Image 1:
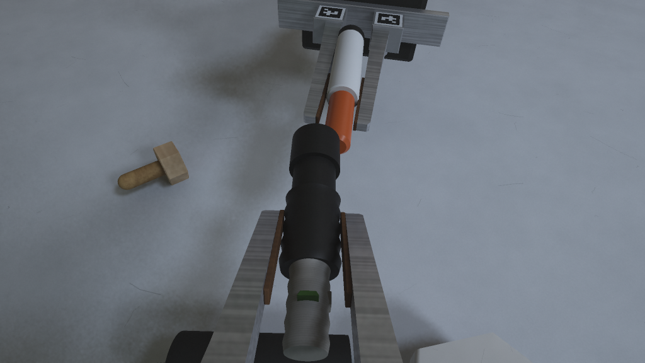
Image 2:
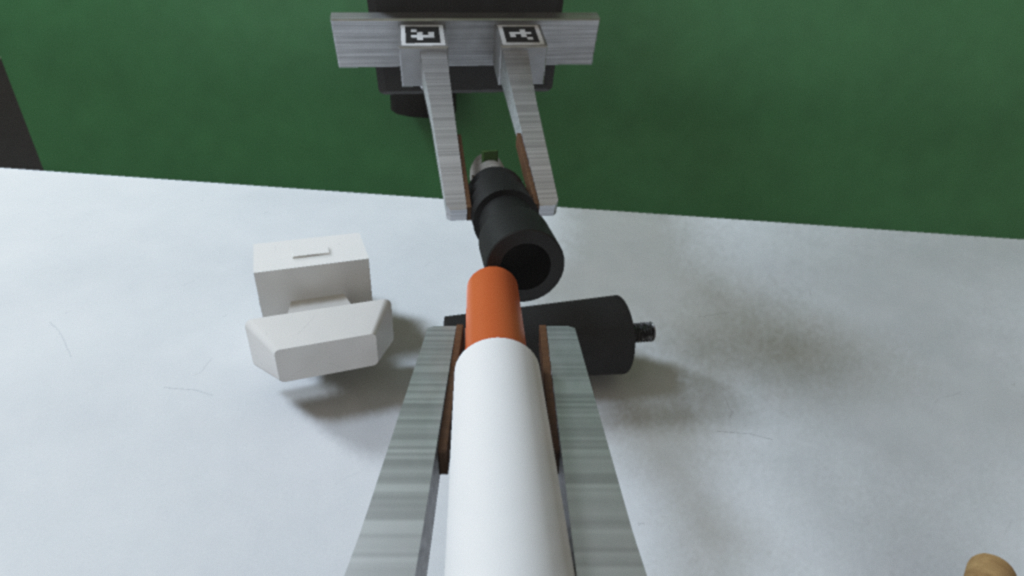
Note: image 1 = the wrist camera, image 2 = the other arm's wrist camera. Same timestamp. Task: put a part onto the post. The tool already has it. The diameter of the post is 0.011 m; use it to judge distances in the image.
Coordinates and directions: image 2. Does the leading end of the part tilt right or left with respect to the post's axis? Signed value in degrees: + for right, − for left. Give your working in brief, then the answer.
Leading end at [525, 267]
50 mm back along its center line: [495, 195]
If it were straight, that would be at [512, 192]
The difference has a component of 16.8 px left
At about 3.38 px/mm, that's 16.8 / 3.38 = 5.0 mm
Its tail end leans asin(5.0 / 50) = 6° that way, so its leading end points right
So: 6

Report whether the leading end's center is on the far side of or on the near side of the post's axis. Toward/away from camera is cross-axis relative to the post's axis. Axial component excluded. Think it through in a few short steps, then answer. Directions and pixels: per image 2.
Image 2: leading end at [525, 267], post at [492, 286]
Image 1: leading end at [316, 141], post at [335, 146]
Let g be the gap along the axis, d the offset away from image 2's camera, and s the offset to the right in image 2
s ≈ 7.7 mm
In image 2 it looks 3.7 mm out along the axis: 0.47 g - 0.88 d + 0.06 s = 3.7
In image 1 it looks -1.1 mm out along the axis: 0.69 g + 0.73 d - 0.05 s = -1.1
Solving: g = 1.8 mm, d = -2.7 mm
So: near side

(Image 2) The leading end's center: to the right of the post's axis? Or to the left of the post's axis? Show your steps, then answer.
Leading end at [525, 267], post at [492, 286]
Gap along the axis ≈ 1.8 mm
Pushed straight on, it lands at [526, 270]
Its miss has a component of 35.7 px right
Scale that way ≈ 4.64 px/mm
Offset = 35.7 / 4.64 = 7.7 mm
So: right
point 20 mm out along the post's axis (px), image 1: [330, 186]
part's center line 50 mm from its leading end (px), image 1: [310, 265]
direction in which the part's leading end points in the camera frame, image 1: [0.02, -0.76, 0.64]
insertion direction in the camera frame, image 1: [0.12, -0.75, 0.65]
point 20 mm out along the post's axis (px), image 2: [489, 247]
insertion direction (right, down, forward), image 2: [0.06, 0.48, -0.88]
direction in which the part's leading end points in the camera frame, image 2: [0.16, 0.46, -0.87]
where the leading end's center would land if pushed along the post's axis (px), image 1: [316, 137]
